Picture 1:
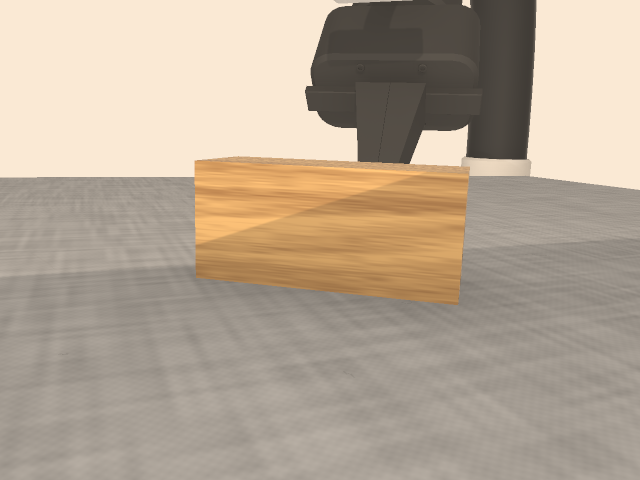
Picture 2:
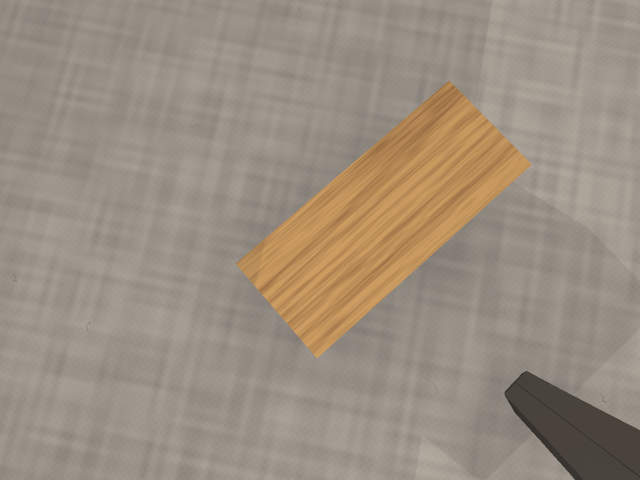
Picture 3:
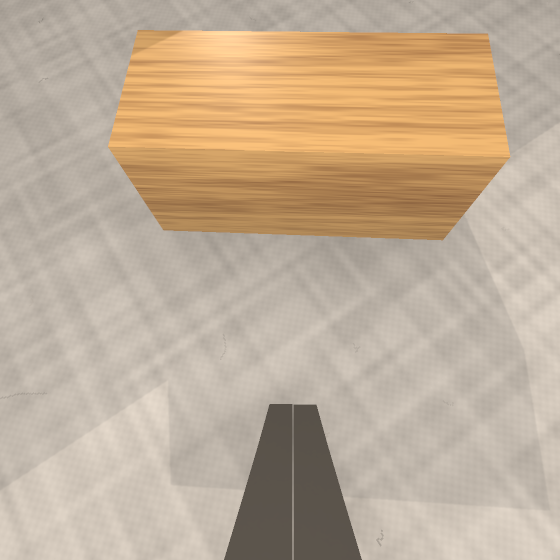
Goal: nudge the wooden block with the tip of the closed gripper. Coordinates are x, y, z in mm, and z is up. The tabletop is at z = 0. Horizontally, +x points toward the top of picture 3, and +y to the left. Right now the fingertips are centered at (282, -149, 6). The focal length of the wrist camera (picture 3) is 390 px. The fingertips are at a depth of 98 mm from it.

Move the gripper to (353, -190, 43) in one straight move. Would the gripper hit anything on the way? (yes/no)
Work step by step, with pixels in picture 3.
Path of the gripper's tip: (292, 423) to (473, 86)
Height above the table: 6 mm to 43 mm
After 64 mm, a finger hits the wooden block at (451, 156).
Answer: yes
